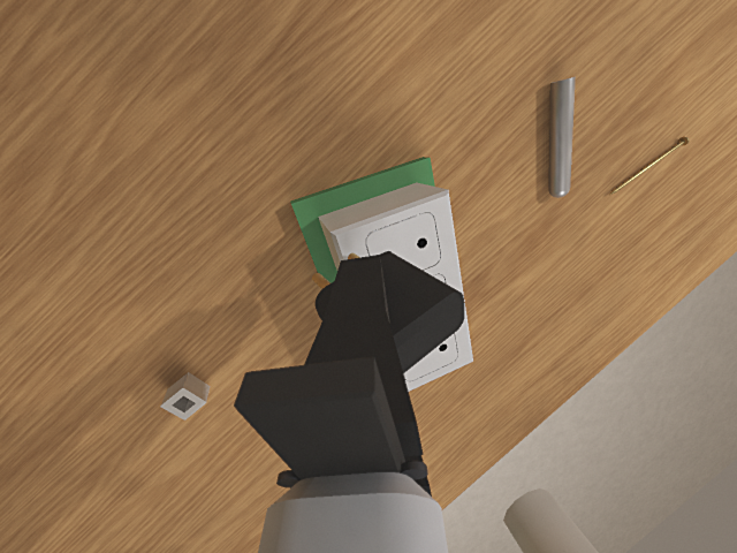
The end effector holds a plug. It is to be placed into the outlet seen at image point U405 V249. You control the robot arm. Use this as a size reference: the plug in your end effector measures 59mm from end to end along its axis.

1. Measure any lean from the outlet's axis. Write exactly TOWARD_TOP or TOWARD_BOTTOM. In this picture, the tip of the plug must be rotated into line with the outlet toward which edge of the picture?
TOWARD_BOTTOM

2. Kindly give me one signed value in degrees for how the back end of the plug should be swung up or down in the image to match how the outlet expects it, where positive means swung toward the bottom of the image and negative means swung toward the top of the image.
-6.7°

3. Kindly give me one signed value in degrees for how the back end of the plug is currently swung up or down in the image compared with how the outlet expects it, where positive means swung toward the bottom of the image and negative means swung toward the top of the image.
+6.7°

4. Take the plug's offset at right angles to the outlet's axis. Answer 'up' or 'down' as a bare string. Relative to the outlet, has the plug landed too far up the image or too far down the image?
down

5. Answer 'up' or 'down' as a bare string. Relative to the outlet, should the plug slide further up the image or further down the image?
up

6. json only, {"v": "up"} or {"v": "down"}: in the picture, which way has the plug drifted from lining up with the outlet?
{"v": "down"}

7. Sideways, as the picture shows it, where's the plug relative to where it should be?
Too far left

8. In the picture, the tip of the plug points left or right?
left
